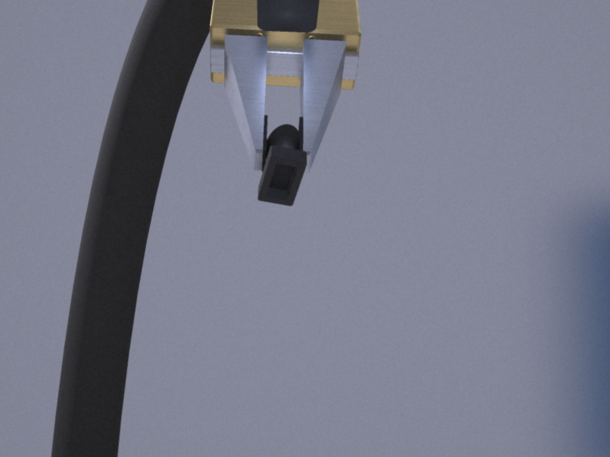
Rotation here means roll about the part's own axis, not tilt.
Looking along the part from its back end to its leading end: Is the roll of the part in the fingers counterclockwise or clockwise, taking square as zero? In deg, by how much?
Counterclockwise, 11°

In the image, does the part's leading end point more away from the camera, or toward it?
Toward
